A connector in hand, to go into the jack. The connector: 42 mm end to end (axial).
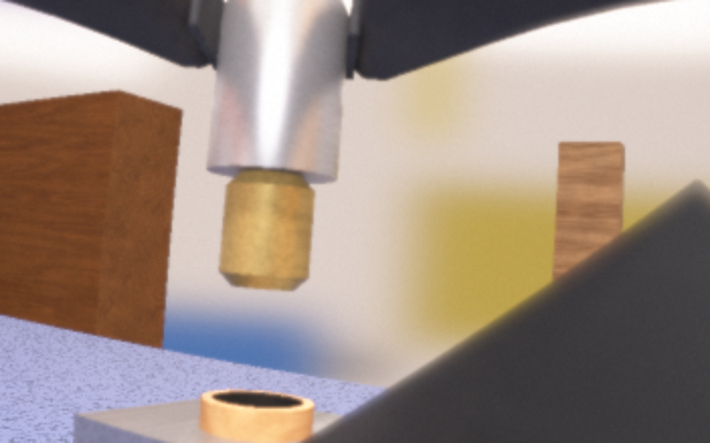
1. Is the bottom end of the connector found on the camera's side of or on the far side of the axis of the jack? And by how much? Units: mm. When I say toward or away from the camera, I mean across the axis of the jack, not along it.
2.2 mm to the camera's side

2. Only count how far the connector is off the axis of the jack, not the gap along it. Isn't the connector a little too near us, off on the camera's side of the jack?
Yes

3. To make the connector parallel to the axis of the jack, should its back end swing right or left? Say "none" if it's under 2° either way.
none

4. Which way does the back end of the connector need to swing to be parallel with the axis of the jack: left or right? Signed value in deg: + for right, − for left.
0.0

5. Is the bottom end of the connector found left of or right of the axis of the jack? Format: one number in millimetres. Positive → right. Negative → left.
-0.3
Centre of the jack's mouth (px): (257, 400)
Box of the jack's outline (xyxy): [211, 391, 304, 409]
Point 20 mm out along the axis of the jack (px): (269, 243)
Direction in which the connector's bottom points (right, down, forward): [-0.07, 0.99, -0.09]
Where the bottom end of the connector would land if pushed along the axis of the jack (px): (254, 402)
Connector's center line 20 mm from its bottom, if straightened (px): (275, 127)
